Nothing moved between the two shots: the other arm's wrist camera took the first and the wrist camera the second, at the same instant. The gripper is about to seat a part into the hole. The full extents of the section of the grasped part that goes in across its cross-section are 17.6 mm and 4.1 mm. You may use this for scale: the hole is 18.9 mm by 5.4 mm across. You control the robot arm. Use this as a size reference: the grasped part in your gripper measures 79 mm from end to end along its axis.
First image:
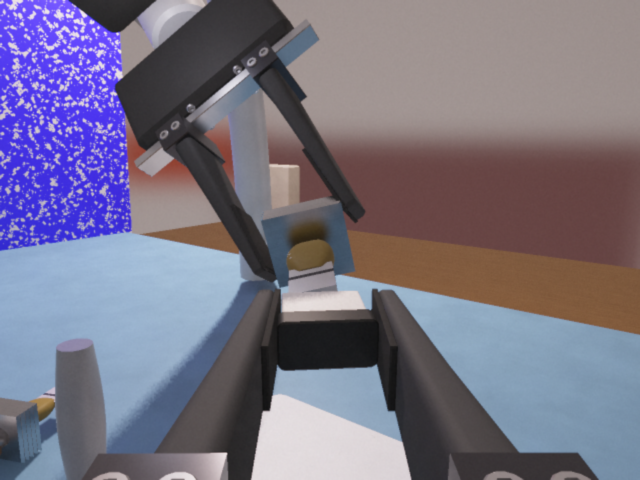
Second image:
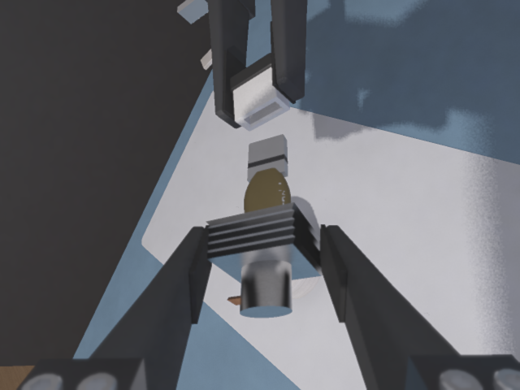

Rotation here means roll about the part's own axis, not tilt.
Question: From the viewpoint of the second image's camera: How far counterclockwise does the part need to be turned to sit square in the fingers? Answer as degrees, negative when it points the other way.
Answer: -24.8
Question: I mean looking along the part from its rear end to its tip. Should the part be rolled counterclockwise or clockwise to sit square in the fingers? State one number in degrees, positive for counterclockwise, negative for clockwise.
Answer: -24.8
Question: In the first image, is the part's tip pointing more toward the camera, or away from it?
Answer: toward
